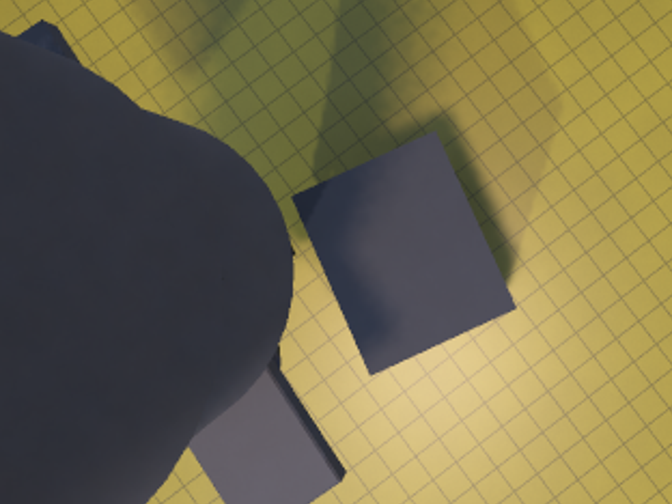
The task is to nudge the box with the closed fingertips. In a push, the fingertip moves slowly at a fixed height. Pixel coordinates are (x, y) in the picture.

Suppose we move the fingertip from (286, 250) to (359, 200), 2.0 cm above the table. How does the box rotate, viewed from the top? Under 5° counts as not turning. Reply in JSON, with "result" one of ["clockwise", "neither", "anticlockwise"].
{"result": "clockwise"}
